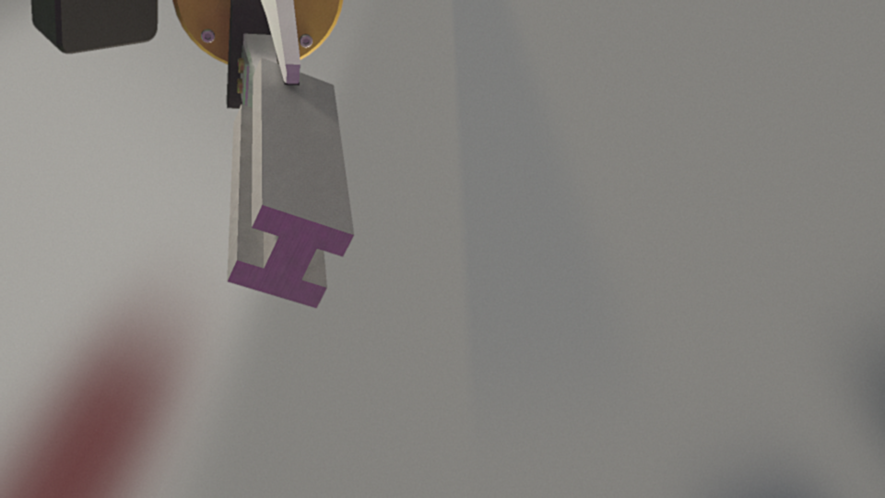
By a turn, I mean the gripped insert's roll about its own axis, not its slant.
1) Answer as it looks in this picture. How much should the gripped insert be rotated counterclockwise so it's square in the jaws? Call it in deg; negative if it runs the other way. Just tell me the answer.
18
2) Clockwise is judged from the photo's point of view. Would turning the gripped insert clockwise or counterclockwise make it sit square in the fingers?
Counterclockwise
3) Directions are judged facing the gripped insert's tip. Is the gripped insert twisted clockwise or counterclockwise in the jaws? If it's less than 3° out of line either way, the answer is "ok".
Clockwise
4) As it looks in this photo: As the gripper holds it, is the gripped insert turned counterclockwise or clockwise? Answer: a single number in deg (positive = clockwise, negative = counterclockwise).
18
